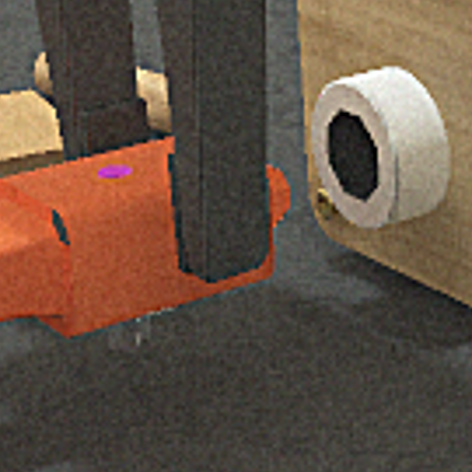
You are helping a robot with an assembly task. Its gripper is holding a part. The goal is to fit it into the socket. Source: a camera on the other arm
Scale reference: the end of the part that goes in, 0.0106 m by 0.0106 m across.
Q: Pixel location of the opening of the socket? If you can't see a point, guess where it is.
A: (352, 155)

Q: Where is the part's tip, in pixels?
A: (277, 191)

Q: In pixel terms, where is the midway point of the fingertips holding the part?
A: (168, 239)

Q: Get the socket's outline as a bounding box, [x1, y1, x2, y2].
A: [327, 111, 378, 199]

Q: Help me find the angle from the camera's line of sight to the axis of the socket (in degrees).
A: 58

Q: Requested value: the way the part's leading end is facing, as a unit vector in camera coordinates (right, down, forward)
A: [0.81, -0.18, 0.57]

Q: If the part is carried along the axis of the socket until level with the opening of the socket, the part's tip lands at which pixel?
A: (344, 172)

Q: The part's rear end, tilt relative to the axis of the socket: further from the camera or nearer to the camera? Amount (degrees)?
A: 0 degrees

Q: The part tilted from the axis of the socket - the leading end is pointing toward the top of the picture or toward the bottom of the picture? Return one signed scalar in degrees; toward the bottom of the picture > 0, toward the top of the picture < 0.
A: 1

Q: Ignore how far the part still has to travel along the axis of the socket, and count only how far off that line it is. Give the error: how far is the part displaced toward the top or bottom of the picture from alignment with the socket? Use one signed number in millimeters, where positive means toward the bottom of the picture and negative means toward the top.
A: +2 mm

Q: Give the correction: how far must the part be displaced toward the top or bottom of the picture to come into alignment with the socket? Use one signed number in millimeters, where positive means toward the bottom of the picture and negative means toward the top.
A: -2 mm

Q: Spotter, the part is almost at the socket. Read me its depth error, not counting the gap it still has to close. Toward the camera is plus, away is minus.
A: -3 mm

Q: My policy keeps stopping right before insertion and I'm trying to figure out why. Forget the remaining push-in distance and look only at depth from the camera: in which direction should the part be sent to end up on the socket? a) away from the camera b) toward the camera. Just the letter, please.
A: b
